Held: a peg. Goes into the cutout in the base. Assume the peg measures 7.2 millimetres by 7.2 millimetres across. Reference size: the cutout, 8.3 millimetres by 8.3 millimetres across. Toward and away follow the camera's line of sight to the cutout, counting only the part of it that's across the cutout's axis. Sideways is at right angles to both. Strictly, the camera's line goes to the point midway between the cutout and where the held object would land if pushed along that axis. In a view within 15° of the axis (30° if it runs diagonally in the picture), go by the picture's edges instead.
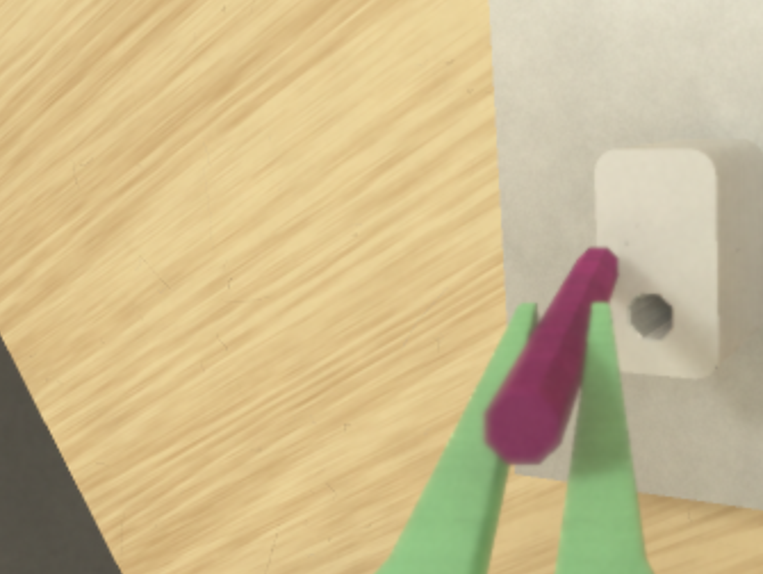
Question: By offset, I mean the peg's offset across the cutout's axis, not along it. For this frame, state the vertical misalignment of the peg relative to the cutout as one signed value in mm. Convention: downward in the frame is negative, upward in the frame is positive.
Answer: +12.3 mm

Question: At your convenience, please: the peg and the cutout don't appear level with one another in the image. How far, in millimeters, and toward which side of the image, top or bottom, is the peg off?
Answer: Toward the top, 12.3 mm

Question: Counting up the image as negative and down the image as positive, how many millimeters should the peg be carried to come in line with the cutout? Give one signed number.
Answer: +12.3 mm

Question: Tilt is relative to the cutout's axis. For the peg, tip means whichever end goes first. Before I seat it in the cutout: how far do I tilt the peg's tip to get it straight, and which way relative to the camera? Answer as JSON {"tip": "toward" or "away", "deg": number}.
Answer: {"tip": "toward", "deg": 17}

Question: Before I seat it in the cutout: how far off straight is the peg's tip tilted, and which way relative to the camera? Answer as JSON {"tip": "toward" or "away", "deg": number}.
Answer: {"tip": "away", "deg": 17}

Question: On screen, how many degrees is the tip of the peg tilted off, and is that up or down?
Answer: 10°, up

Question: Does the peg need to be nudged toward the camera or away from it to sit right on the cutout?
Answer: Toward it

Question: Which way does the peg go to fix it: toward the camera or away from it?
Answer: Toward the camera, 2.4 mm.
